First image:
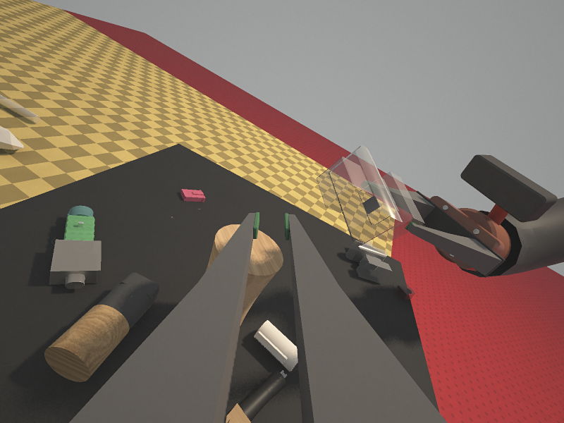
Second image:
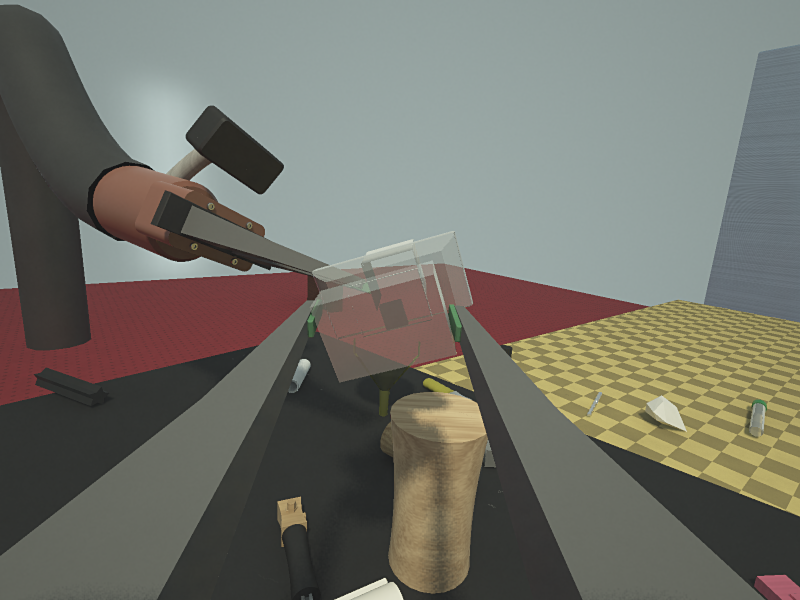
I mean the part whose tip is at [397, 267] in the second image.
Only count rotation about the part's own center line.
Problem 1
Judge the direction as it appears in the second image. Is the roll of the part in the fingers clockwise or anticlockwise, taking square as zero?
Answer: anticlockwise
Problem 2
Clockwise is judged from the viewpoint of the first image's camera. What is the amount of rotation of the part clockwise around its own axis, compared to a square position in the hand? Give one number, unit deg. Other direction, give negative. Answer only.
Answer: 19
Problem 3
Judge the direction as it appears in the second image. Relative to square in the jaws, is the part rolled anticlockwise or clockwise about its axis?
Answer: anticlockwise
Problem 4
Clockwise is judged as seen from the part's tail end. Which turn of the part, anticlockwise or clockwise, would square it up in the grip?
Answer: clockwise
